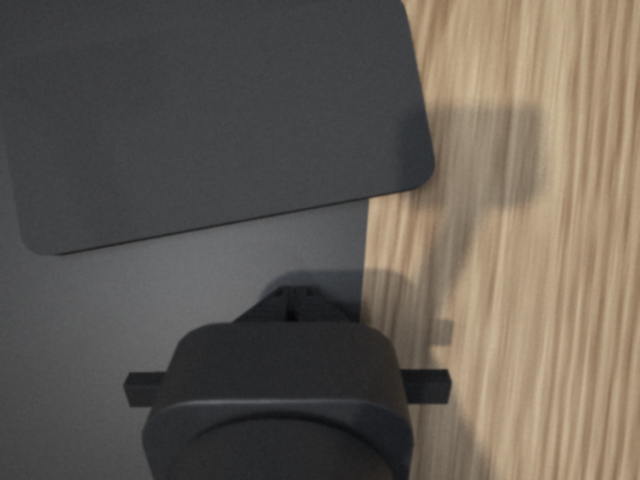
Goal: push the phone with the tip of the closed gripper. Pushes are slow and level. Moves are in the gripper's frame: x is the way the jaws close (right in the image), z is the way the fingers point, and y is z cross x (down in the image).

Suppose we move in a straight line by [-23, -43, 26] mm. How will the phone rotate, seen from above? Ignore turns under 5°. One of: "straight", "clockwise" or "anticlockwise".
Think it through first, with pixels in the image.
The push goes from [295, 292] to [234, 161].
In the image, it goes mostly up.
The center of mass is at [217, 126].
The push's line passes through the center of mass.
Pushing up, through the center of mass, slides it with almost no turn.
Answer: straight
